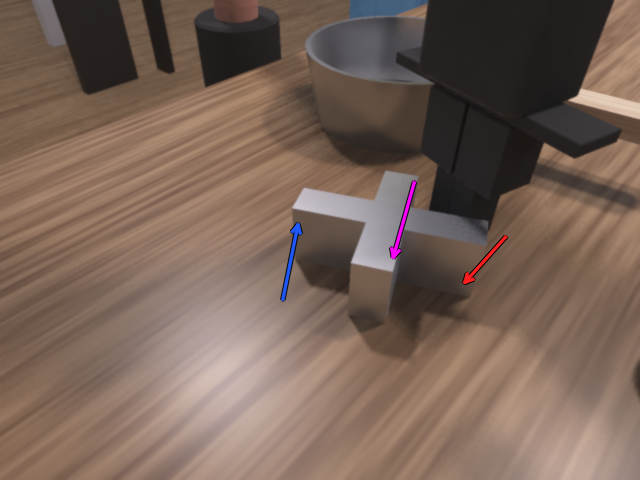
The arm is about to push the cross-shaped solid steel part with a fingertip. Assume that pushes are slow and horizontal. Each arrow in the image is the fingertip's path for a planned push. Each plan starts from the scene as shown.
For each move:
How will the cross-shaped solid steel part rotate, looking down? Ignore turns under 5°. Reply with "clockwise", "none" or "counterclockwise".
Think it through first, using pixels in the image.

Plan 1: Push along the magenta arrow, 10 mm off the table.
Center of mass: (385, 241)
Path: (414, 182) to (393, 257)
Looking along the push, its line passes 5 mm left of the center of mass.
Pushing on the left turns it clockwise.
Answer: clockwise

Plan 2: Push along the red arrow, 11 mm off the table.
Center of mass: (385, 241)
Path: (505, 236) to (464, 282)
Looking along the push, its line passes 41 mm left of the center of mass.
Pushing on the left turns it clockwise.
Answer: clockwise
